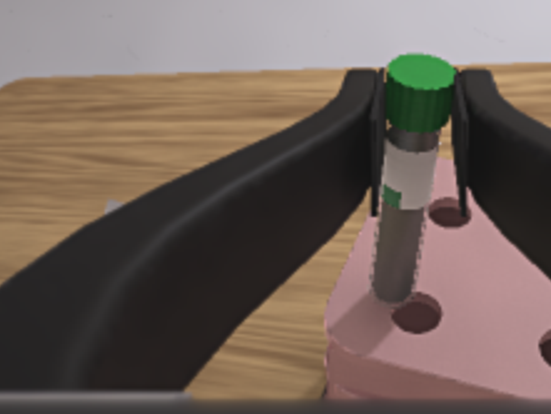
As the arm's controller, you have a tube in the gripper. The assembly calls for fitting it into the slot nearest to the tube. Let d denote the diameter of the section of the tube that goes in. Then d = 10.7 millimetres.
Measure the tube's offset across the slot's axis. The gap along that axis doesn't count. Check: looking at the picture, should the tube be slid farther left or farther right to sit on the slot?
Farther right
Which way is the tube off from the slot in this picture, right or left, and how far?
Left, 5.9 mm
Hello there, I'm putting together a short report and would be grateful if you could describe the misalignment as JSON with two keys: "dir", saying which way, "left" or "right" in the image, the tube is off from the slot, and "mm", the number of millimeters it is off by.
{"dir": "left", "mm": 5.9}
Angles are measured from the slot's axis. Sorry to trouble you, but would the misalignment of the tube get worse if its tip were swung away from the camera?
No
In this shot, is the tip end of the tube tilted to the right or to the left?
It's tilted to the left.
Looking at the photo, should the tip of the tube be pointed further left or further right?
It should be pointed further right.
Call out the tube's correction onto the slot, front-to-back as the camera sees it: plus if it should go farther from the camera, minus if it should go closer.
-3.2 mm
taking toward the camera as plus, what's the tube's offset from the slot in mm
-3.2 mm
